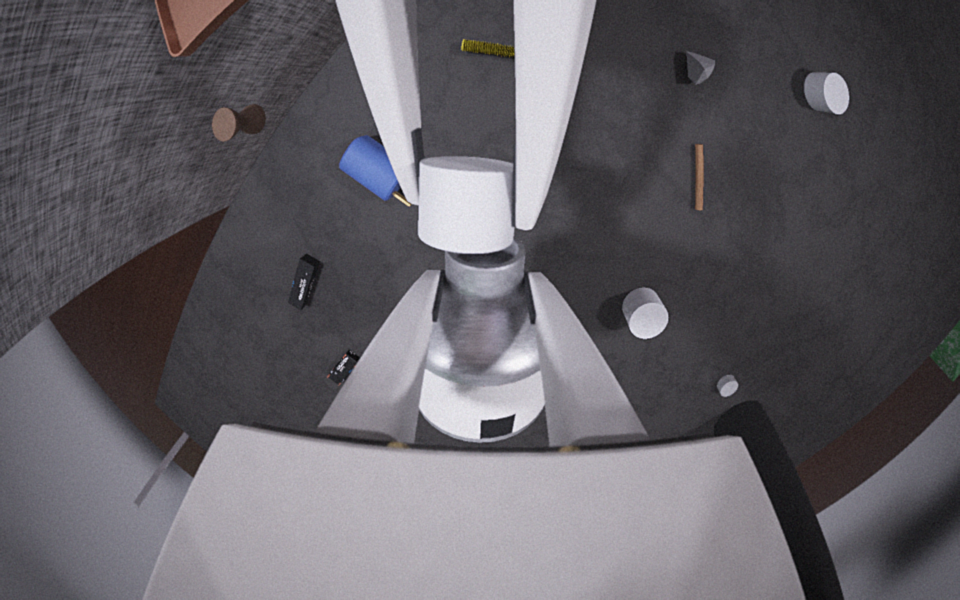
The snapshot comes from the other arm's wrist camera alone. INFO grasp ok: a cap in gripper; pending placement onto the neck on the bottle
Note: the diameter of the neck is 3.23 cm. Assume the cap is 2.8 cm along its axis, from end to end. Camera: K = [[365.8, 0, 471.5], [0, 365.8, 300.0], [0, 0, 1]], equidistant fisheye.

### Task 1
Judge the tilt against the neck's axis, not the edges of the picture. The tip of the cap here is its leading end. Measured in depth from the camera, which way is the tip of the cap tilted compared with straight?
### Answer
Toward the camera
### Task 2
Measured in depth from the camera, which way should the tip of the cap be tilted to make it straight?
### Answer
Away from the camera
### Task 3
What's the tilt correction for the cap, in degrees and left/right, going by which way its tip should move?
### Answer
4° right
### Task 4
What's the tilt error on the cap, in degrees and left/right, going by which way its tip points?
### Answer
4° left
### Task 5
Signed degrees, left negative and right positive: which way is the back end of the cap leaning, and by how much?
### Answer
+4°
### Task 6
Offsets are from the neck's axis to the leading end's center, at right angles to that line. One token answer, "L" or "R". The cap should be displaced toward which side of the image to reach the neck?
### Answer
R
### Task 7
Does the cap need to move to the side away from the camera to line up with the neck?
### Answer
Yes
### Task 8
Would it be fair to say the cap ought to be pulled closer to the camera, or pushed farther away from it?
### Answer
pushed
